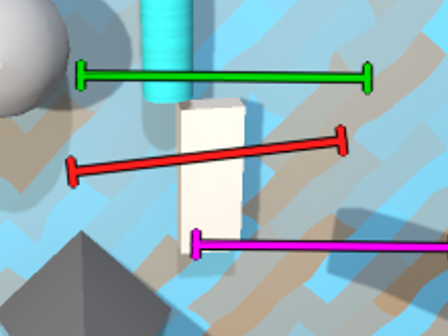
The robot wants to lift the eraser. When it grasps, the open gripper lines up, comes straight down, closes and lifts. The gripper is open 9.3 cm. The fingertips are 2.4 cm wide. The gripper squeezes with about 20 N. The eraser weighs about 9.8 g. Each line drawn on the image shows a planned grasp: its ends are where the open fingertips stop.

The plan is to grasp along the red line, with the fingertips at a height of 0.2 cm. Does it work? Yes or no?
Yes
